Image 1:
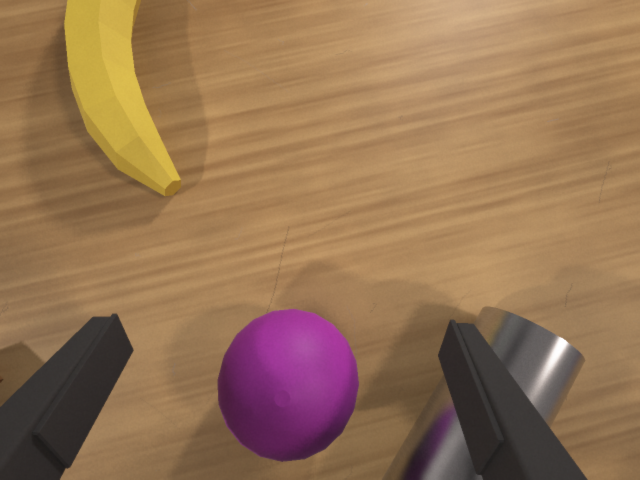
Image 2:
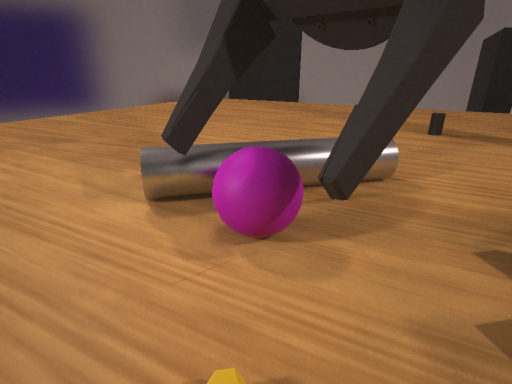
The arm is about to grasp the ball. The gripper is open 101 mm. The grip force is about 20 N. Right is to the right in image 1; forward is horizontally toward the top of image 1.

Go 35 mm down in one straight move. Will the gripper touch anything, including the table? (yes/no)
yes
